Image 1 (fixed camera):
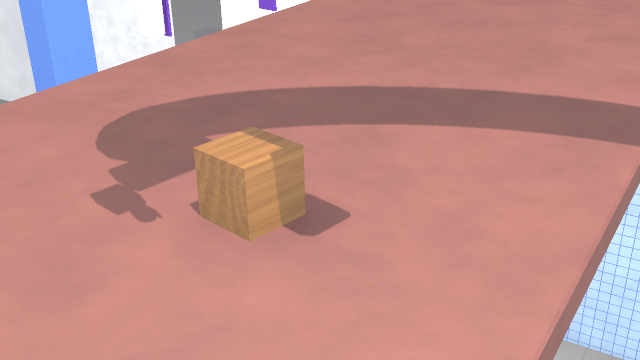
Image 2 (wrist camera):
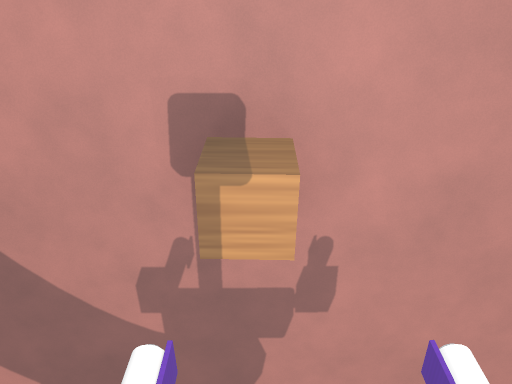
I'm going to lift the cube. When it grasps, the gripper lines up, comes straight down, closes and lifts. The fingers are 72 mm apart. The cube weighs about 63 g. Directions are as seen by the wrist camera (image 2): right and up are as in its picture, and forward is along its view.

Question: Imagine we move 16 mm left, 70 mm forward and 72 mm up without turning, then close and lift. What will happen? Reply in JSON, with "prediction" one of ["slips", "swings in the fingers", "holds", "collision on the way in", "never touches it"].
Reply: {"prediction": "never touches it"}

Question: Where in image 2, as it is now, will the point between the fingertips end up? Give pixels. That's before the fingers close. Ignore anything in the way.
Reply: (249, 140)
